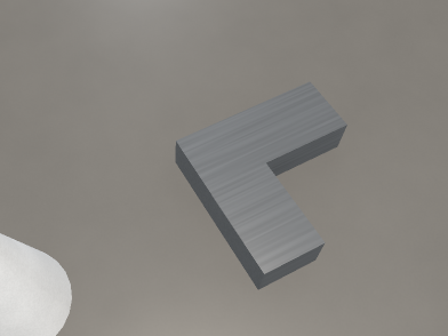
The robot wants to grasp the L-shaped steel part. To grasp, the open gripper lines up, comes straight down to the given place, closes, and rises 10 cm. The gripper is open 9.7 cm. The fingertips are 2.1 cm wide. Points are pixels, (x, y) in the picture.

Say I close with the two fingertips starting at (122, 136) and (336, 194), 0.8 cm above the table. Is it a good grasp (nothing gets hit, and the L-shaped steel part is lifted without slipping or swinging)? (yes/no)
yes
